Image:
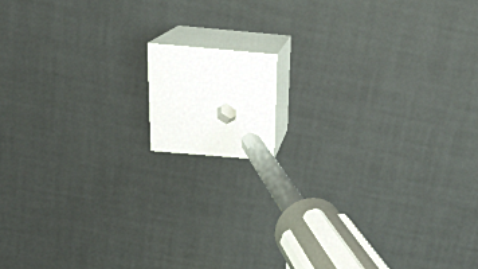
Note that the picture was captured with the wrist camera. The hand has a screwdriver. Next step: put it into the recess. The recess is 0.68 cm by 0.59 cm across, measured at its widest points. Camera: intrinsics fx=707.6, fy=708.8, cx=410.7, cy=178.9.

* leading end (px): (250, 141)
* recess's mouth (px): (225, 114)
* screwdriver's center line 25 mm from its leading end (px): (271, 173)
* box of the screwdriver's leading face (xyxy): [240, 131, 259, 150]
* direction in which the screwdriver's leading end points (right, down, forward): [-0.41, -0.38, 0.83]
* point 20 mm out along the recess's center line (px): (211, 132)
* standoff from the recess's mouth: 24 mm
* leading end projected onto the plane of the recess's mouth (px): (263, 118)

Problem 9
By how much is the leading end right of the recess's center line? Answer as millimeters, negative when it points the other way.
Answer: 12

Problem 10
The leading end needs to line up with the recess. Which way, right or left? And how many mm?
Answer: 12 mm left

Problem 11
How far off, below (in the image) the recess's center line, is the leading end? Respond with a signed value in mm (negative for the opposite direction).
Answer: 1

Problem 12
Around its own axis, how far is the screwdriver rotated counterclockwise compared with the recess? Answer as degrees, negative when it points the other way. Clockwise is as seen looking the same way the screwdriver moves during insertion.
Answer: 6

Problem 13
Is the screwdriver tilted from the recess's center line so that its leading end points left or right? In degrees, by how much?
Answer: 22° left

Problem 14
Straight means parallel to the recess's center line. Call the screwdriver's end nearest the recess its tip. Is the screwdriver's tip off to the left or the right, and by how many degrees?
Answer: The left, 22°

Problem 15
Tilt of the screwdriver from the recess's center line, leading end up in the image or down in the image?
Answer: up
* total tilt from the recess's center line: 23°
